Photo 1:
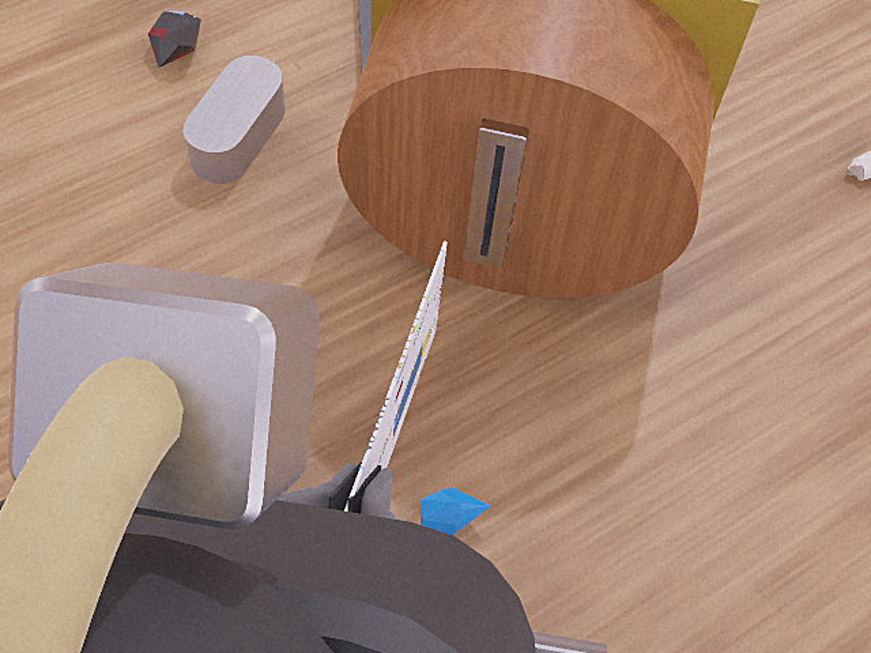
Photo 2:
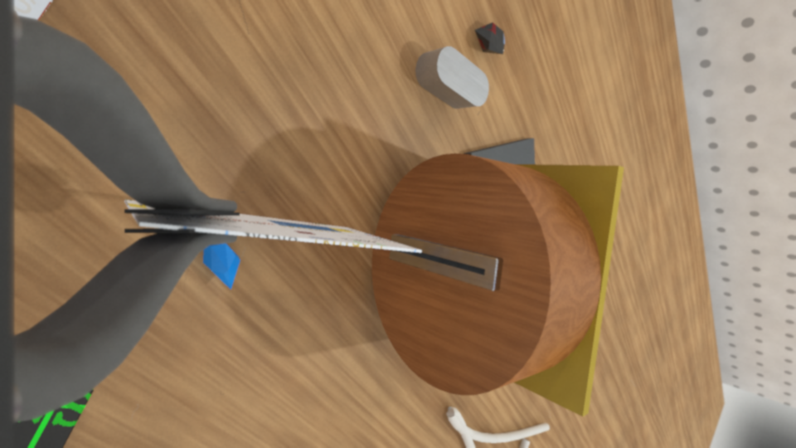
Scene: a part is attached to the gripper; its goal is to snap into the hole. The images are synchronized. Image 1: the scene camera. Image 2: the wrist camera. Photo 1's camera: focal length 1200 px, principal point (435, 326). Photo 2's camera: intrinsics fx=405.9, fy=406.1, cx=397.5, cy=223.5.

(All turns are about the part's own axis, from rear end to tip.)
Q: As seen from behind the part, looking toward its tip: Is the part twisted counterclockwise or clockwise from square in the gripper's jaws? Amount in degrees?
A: 8 deg clockwise
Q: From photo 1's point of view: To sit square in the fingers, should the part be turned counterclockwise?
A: Yes
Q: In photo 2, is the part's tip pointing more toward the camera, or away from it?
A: Away
